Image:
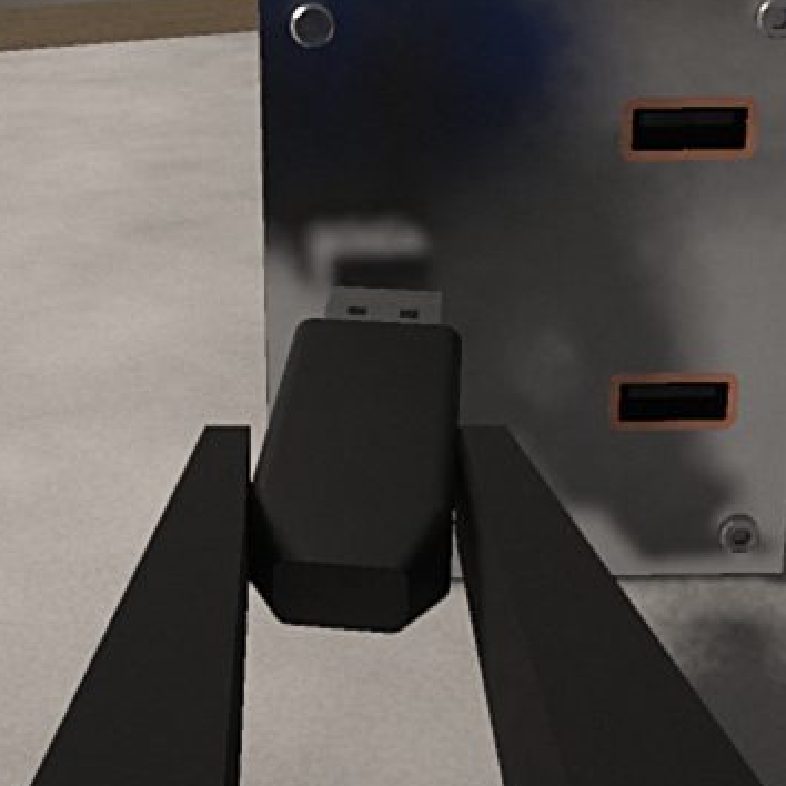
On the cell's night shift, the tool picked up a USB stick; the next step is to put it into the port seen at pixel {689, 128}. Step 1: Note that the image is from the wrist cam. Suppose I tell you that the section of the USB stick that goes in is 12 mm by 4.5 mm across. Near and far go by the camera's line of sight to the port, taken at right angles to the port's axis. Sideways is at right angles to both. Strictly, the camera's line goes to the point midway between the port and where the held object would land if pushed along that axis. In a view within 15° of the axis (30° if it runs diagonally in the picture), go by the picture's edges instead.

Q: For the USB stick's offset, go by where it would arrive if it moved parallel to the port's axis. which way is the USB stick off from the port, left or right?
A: left
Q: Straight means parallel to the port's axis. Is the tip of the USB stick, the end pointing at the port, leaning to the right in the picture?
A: Yes
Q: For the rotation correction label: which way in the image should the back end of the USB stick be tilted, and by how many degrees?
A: Right, 9°
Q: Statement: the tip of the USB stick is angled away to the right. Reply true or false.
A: true
